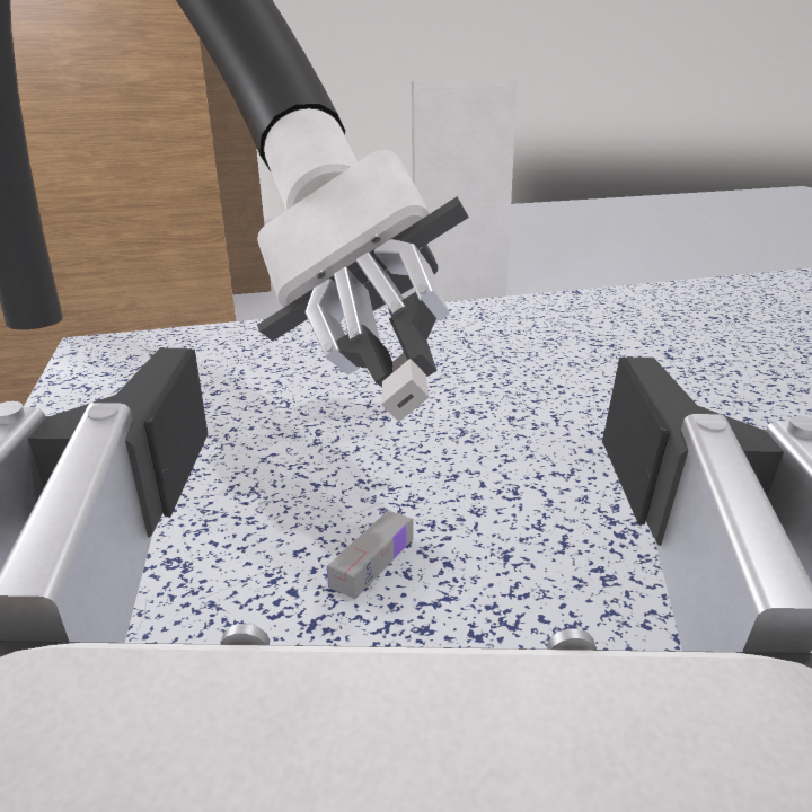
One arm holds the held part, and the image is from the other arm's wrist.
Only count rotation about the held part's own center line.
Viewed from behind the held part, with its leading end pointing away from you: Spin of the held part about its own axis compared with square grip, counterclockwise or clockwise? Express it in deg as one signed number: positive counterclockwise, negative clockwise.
-9.5
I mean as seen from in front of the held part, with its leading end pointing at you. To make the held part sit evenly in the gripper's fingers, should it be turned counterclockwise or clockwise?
Clockwise
